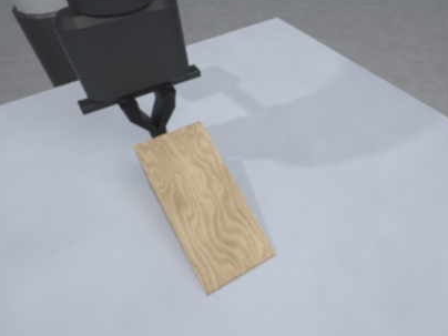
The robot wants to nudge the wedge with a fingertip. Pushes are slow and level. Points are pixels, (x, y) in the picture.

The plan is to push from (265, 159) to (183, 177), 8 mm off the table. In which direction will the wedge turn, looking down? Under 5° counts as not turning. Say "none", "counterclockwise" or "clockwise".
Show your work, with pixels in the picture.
In the picture, it goes mostly left.
The center of mass is at (195, 191). Projected to the push's height, it's at (196, 197).
The push's line passes above the center of mass.
Pushing left, above the center of mass, turns it counterclockwise.
Answer: counterclockwise
